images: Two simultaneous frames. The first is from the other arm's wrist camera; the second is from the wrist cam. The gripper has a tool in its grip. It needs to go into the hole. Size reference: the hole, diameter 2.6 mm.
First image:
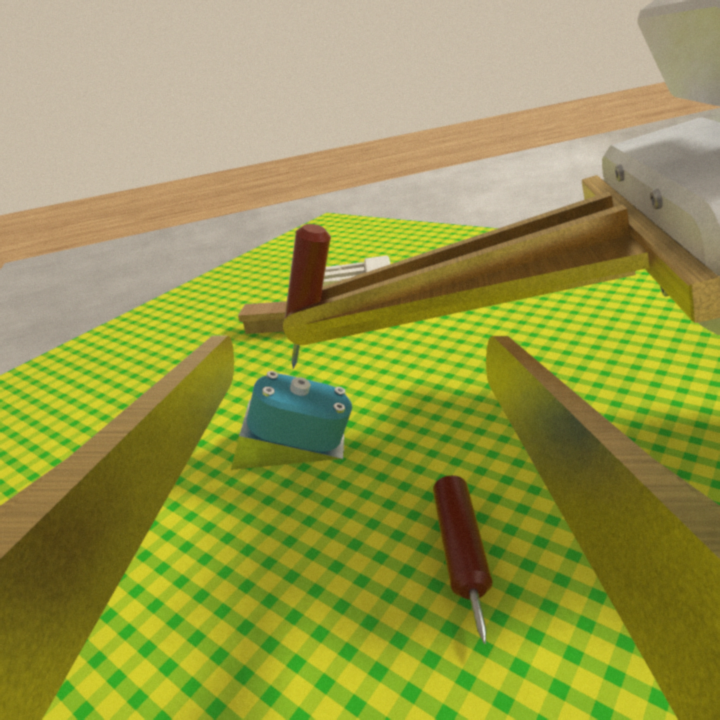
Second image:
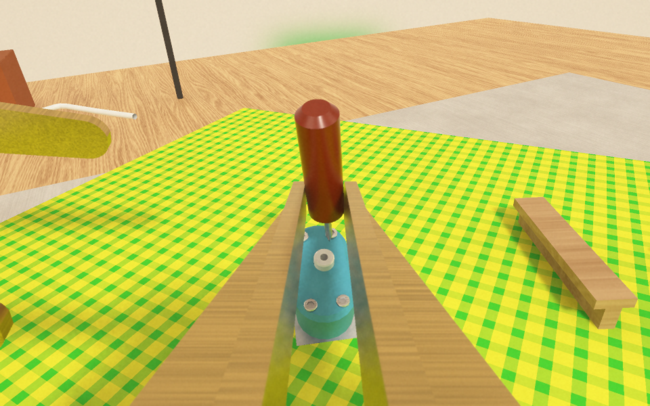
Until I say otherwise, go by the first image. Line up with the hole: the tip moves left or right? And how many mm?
right, 4.1 mm
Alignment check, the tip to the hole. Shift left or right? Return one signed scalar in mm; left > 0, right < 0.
-4.1
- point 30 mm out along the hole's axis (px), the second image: (323, 203)
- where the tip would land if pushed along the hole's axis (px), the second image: (329, 246)
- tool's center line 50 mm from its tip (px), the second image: (317, 119)
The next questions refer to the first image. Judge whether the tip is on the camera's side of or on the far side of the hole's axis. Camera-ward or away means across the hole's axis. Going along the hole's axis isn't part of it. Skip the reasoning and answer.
far side
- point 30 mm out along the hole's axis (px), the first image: (321, 309)
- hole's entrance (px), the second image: (324, 257)
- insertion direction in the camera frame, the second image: [0.00, 0.60, 0.80]
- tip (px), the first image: (293, 368)
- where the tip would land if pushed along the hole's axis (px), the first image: (291, 376)
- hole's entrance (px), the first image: (301, 382)
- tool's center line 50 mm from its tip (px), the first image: (312, 239)
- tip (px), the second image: (329, 241)
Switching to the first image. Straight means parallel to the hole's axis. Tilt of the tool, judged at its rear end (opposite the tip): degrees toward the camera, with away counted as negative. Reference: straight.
3°
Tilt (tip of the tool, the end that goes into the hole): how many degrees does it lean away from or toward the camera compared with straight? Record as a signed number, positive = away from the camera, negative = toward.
3°
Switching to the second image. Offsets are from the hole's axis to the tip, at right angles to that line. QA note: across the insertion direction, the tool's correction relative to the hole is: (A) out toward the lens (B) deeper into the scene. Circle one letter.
A
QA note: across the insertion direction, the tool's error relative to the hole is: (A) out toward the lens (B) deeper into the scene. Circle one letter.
B
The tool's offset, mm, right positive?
1.8 mm
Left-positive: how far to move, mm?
1.8 mm
